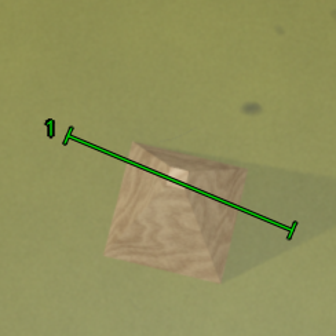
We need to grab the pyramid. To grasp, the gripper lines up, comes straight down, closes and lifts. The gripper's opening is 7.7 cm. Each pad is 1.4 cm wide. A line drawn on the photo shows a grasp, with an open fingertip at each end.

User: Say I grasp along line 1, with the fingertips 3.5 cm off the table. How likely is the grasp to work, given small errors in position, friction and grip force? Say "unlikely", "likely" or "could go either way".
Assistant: likely
